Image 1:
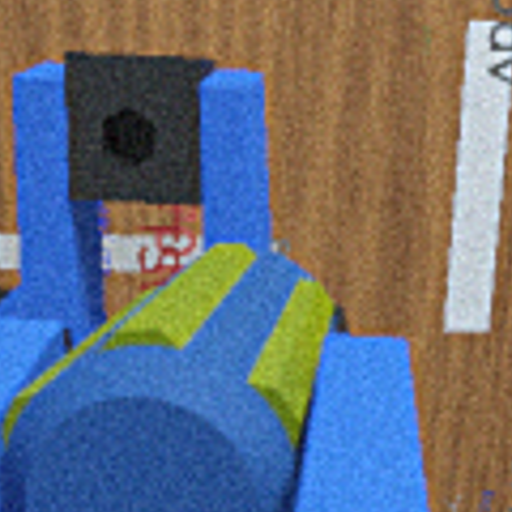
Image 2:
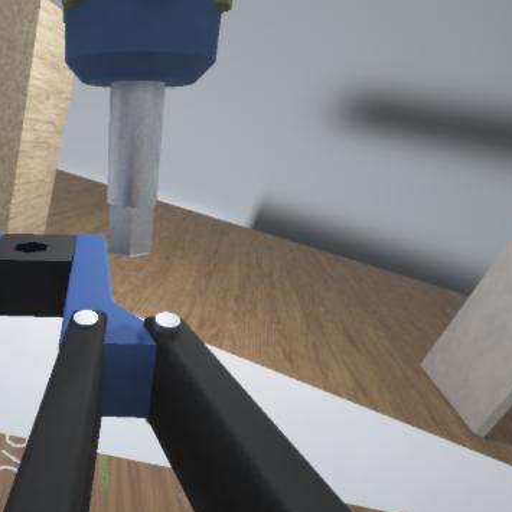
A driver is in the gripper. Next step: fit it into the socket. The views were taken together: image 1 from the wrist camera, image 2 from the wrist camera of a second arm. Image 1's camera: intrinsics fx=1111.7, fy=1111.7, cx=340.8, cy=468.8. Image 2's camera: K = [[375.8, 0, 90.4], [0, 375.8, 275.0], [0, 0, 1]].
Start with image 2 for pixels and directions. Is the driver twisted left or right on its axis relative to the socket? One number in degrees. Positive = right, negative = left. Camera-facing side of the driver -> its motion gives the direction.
-2

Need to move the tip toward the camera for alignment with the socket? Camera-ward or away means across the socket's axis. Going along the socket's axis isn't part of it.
no

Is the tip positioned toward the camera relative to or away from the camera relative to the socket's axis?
toward

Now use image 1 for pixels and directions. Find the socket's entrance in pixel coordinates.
[128, 138]

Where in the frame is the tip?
[271, 295]

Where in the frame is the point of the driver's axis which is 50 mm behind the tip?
[228, 366]

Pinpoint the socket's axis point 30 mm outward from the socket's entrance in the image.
[80, 147]

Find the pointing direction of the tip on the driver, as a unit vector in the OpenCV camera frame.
[0.05, -0.33, 0.94]

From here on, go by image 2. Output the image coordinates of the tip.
[129, 250]

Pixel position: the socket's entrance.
[31, 247]

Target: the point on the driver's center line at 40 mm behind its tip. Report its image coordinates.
[140, 23]

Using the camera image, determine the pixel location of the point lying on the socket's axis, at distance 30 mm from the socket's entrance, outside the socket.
[25, 131]

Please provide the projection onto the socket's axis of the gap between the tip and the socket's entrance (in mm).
7.6 mm

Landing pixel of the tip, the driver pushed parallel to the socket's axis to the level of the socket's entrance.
[127, 283]

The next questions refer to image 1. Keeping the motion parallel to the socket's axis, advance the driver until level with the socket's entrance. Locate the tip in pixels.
[275, 288]

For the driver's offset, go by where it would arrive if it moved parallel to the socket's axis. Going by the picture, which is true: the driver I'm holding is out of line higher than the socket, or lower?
lower

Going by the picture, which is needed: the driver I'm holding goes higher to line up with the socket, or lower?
higher
